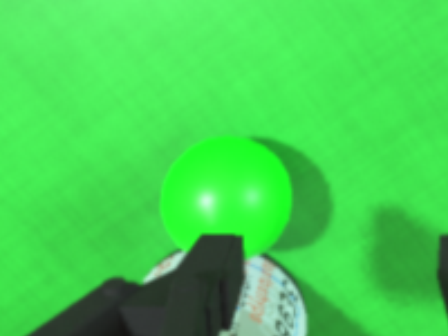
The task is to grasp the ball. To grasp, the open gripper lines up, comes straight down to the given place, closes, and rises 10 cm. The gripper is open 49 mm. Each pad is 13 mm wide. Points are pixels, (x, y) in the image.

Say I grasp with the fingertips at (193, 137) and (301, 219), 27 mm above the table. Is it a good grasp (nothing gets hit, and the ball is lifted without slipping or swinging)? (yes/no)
yes
